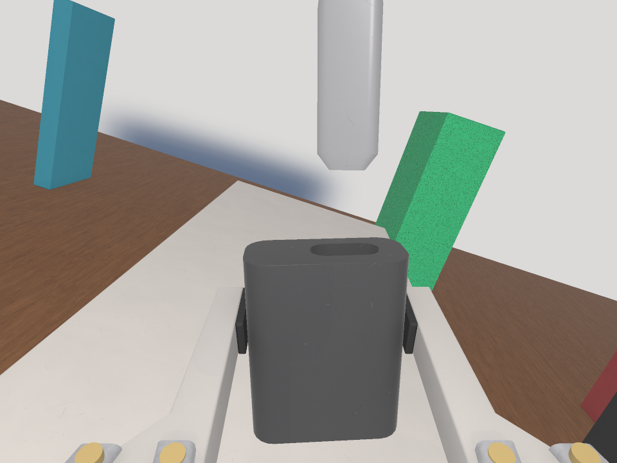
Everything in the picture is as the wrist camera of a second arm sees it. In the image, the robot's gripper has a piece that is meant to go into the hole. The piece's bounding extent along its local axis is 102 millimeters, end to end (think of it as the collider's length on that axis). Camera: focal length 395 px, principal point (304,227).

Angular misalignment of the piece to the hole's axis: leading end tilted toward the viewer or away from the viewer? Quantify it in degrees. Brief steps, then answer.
Leading end at (346,169)
30 mm back along its center line: (349,42)
If it were straight, that would be at (349,40)
The difference has a component of 1.6 px away from the viewer
At about 0.64 px/mm, that's 1.6 / 0.64 = 2.5 mm
Its back end leans asin(2.5 / 30) = 5° that way, so its leading end points toward the viewer
So: 5 degrees toward
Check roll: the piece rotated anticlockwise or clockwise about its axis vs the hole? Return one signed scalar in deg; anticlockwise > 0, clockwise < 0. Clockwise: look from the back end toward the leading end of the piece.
-21
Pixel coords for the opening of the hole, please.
(344,249)
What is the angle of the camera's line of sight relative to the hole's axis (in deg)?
70
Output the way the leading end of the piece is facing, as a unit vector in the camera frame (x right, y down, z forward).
[0.00, 0.98, 0.22]
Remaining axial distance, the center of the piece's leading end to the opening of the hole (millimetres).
22.3 mm
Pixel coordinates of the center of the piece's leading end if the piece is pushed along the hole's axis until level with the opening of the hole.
(345,251)
